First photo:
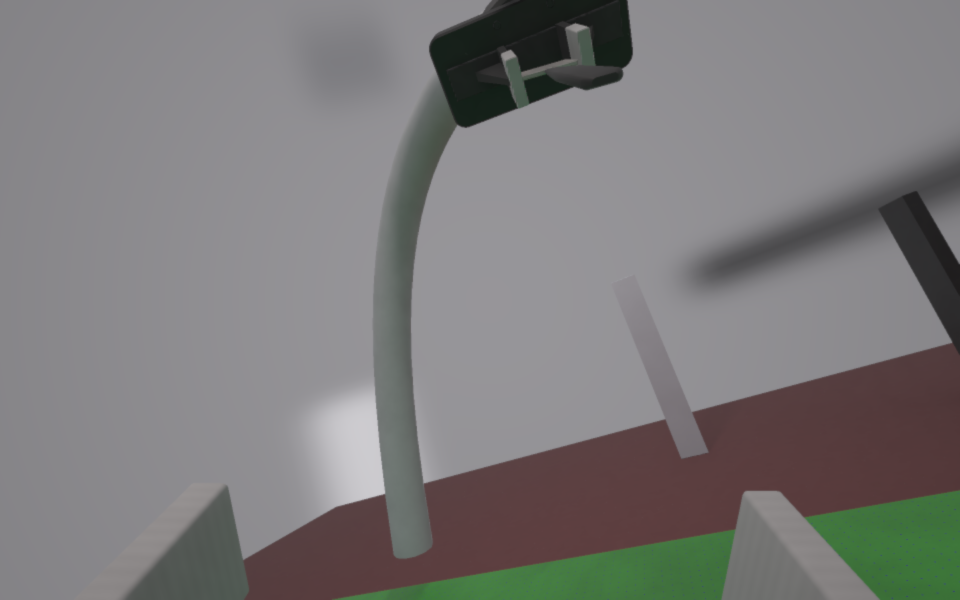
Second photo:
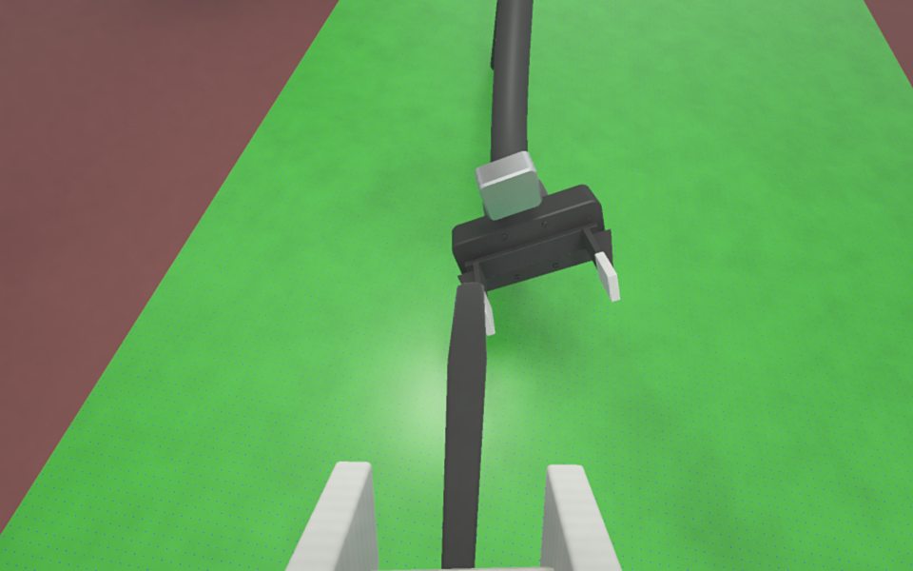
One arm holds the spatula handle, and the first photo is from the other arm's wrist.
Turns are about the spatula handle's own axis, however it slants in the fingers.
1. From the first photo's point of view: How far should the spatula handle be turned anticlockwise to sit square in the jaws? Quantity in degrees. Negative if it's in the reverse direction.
5

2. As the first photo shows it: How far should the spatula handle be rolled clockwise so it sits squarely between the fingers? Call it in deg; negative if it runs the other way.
-5

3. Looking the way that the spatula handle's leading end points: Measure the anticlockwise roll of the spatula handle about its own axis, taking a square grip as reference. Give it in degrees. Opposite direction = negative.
5

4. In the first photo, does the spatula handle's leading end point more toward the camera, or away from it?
Toward
